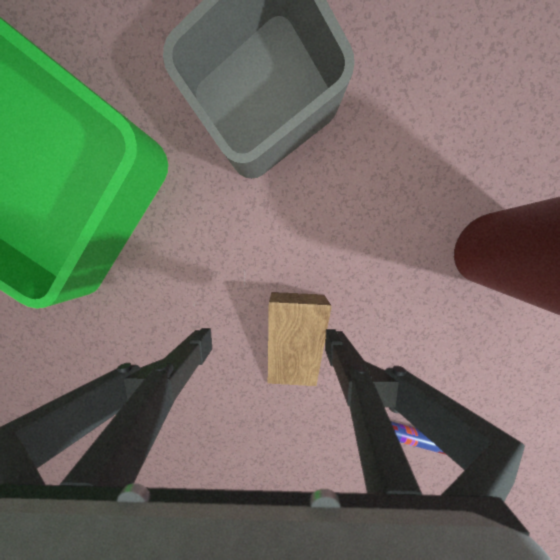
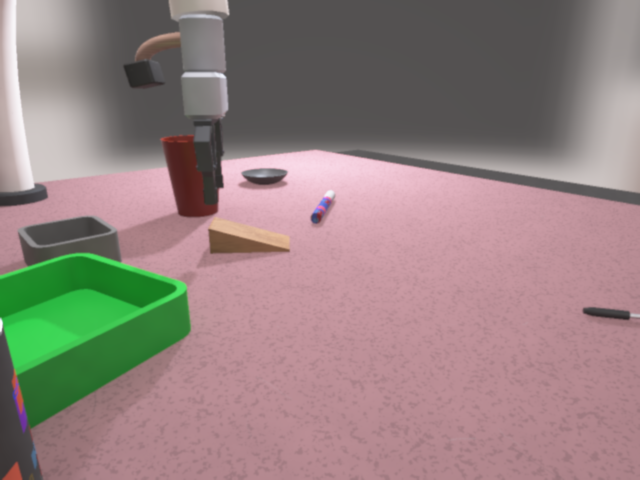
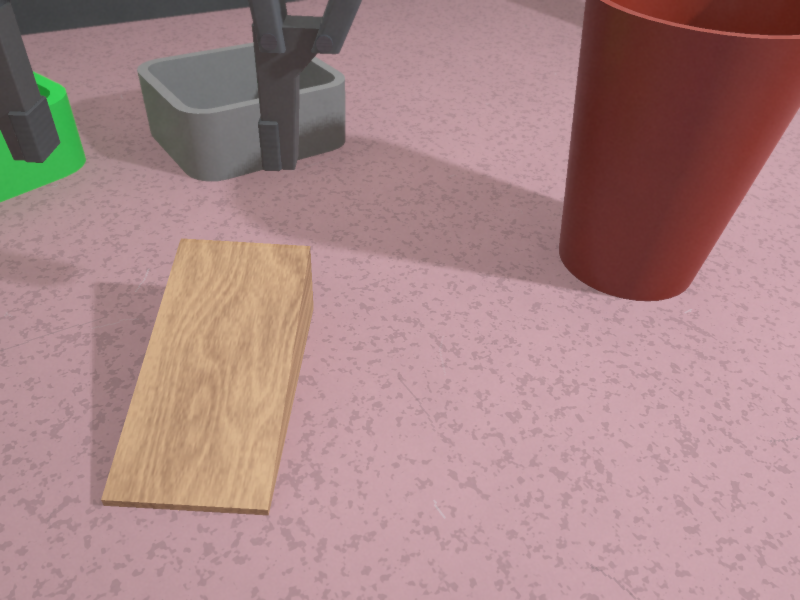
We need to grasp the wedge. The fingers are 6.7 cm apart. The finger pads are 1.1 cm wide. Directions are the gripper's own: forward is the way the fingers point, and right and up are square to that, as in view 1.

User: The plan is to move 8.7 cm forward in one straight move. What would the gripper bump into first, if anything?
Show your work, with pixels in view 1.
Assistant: Path of the gripper's tip: [268, 339] to [275, 297]
Height above the table: 6.9 cm to -1.8 cm
After 4.0 cm, a finger hits the wedge at [322, 307].
Answer: The wedge
